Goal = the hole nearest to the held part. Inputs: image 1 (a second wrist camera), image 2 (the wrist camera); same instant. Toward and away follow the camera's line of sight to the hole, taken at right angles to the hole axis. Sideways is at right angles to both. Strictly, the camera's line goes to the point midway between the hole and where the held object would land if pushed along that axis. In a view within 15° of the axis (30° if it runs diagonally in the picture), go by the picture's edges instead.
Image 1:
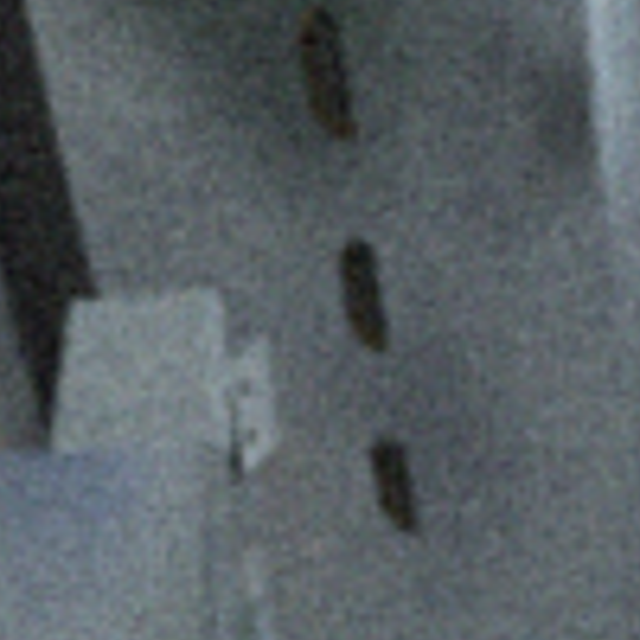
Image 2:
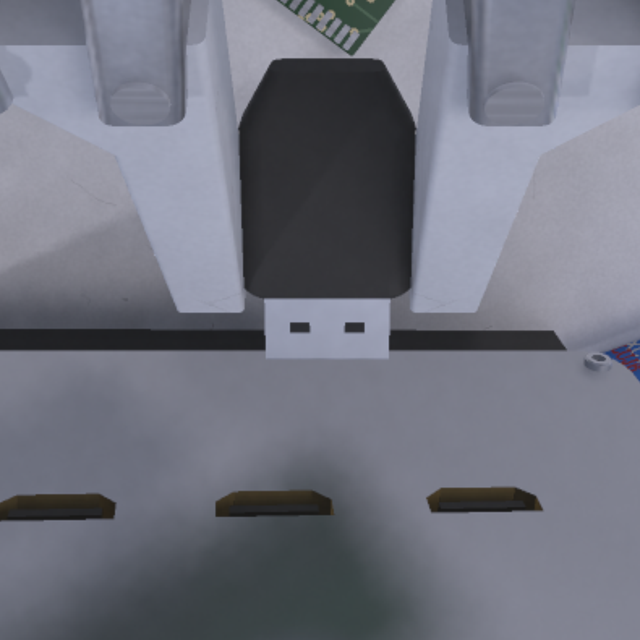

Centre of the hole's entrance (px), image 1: (362, 297)
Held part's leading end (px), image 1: (252, 379)
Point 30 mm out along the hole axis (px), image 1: (198, 457)
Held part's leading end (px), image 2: (327, 351)
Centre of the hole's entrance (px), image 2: (274, 503)
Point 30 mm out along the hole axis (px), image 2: (284, 285)
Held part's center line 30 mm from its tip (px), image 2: (327, 99)
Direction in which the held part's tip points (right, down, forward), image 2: [0.00, 0.93, 0.36]
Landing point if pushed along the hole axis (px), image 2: (316, 513)
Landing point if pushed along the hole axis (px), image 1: (374, 260)
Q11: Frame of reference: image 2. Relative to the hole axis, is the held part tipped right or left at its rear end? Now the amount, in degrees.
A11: Left, 3°
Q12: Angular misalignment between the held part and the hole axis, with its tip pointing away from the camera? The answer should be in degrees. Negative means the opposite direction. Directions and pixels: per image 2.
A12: 0
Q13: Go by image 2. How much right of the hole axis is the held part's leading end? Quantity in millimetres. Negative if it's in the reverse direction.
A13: 5.4
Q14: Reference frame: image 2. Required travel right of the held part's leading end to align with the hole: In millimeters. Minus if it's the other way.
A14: -5.4
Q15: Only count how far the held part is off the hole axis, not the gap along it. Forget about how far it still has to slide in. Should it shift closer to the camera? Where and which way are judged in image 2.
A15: No
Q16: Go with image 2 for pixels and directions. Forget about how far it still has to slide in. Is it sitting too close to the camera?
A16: Yes
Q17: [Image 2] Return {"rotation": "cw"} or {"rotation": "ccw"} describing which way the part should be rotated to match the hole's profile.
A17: {"rotation": "ccw"}
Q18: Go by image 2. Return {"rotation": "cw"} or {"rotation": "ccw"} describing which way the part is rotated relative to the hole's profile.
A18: {"rotation": "cw"}
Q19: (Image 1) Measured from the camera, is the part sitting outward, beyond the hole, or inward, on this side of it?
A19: Inward
